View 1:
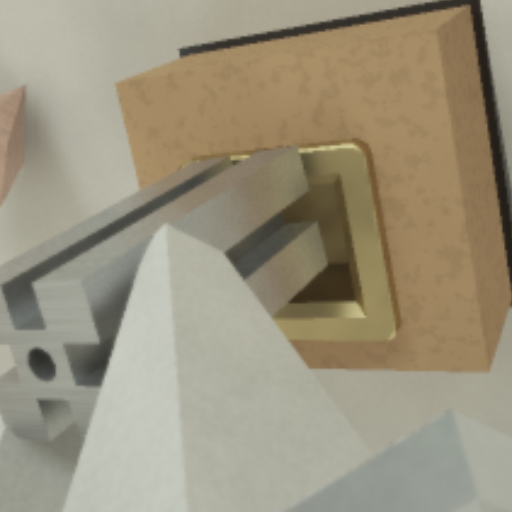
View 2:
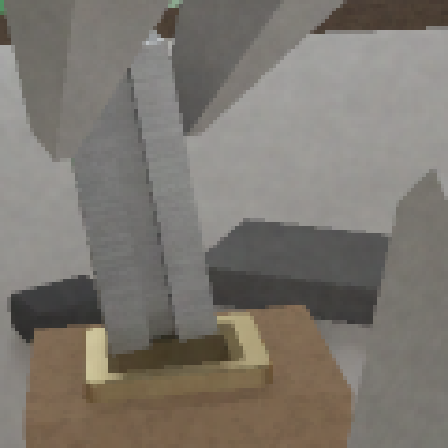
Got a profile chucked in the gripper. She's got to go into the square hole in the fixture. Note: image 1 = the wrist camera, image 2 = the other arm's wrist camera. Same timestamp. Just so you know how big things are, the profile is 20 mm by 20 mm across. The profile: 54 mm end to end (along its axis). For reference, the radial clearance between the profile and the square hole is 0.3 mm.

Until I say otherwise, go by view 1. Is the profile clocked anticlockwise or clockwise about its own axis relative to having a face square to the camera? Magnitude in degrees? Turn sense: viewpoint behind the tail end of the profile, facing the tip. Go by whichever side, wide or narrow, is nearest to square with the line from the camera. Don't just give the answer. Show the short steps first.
Across its tip, its midline runs from (243, 153) to (273, 268)
Square to the camera, that would run from (223, 162) to (294, 261)
So it's rolled about 25° clockwise
So: Clockwise, 25°

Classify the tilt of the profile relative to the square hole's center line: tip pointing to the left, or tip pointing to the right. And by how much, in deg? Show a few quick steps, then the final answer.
Tip at (258, 211)
50 mm back along its center line: (65, 347)
If it were straight, that would be at (98, 349)
The difference has a component of 35.8 px to the left
At about 7.44 px/mm, that's 35.8 / 7.44 = 4.8 mm
Its tail end leans asin(4.8 / 50) = 6° that way, so its tip points to the right
So: Right, 6°

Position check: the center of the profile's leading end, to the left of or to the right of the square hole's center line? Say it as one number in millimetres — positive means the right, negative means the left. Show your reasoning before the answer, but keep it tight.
Tip at (258, 211), square hole at (282, 250)
Gap along the axis ≈ 1.2 mm
Pushed straight in, it lands at (261, 209)
Its miss has a component of 22.4 px to the left
Scale that way ≈ 5.74 px/mm
Offset = 22.4 / 5.74 = 3.9 mm
So: -3.9

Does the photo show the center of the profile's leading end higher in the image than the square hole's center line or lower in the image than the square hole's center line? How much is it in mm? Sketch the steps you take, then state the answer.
Tip at (258, 211), square hole at (282, 250)
Gap along the axis ≈ 1.2 mm
Pushed straight in, it lands at (261, 209)
Its miss has a component of 37.2 px toward the top of the picture
Scale that way ≈ 5.58 px/mm
Offset = 37.2 / 5.58 = 6.7 mm
So: Higher, 6.7 mm

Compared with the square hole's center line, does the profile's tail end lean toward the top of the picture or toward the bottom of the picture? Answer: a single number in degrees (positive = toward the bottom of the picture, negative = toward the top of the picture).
1

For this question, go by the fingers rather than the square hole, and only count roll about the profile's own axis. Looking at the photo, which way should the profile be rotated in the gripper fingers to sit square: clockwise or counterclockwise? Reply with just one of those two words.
counterclockwise

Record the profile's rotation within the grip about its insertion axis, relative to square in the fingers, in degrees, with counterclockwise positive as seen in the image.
-31°

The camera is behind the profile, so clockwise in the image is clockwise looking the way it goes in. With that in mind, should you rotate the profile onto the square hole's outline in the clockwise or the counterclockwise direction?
Rotate it in the clockwise direction.
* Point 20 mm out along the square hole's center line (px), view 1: (234, 299)
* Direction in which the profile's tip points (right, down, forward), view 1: [0.54, -0.29, 0.79]
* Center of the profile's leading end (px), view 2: (159, 329)
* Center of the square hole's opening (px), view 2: (173, 345)
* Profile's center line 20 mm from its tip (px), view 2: (140, 228)
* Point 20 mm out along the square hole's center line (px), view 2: (165, 241)
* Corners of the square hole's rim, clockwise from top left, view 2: (116, 335), (223, 324), (234, 357), (119, 368)
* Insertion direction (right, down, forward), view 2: [0.05, 0.97, 0.23]
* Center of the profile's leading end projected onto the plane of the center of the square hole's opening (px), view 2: (159, 335)
